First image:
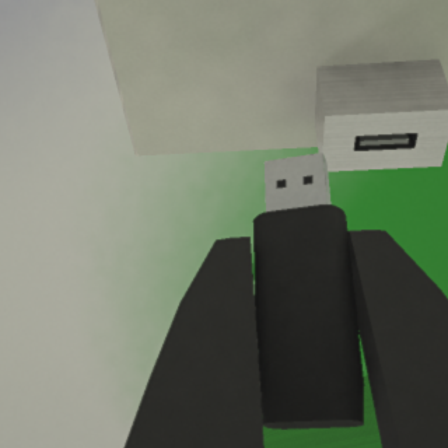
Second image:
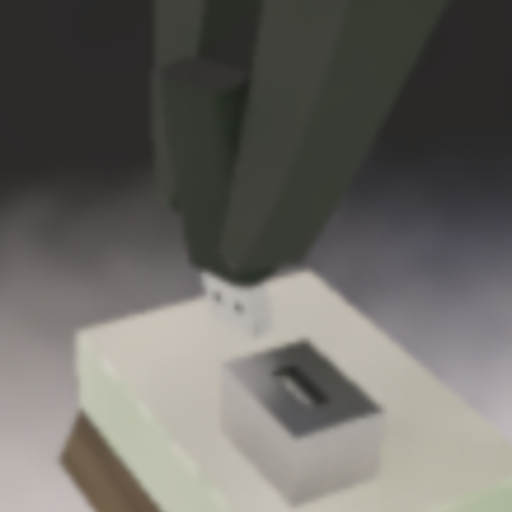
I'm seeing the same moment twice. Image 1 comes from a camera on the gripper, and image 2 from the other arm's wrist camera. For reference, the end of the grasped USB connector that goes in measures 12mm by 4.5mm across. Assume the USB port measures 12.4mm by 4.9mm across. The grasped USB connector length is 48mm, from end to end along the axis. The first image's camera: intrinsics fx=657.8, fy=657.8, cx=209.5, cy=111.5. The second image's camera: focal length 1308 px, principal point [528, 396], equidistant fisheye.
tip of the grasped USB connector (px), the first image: [295, 161]
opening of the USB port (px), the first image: [385, 142]
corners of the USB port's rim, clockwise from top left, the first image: [355, 135], [418, 132], [415, 148], [353, 151]
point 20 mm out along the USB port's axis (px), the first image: [404, 226]
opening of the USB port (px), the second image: [300, 386]
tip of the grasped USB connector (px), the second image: [242, 323]
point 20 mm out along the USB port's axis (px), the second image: [307, 283]
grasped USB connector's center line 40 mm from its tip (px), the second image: [209, 120]
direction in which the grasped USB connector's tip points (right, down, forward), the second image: [0.01, 0.77, 0.64]
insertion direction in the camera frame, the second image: [-0.14, 0.82, 0.55]
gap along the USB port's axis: 2.8 mm
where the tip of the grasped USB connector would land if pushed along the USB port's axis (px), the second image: [241, 336]
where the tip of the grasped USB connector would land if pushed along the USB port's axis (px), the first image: [294, 150]
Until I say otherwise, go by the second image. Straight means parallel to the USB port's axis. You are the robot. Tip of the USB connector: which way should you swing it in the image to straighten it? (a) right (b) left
b
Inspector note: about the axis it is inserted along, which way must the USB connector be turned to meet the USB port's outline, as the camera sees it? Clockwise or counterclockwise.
clockwise
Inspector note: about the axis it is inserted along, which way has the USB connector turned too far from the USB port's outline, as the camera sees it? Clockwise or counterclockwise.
counterclockwise
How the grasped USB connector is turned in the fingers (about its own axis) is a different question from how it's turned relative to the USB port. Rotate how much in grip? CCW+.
-15°
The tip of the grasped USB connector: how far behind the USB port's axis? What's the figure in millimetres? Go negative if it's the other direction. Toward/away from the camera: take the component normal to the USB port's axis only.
14.9
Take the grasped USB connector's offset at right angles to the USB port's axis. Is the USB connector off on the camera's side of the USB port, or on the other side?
the other side
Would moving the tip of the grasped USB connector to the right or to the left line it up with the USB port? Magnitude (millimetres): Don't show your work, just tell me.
right, 10.6 mm
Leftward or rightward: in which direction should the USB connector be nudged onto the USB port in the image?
Rightward
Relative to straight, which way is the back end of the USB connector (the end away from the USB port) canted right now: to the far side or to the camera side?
Camera side
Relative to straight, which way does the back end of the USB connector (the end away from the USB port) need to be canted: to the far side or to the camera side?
Far side
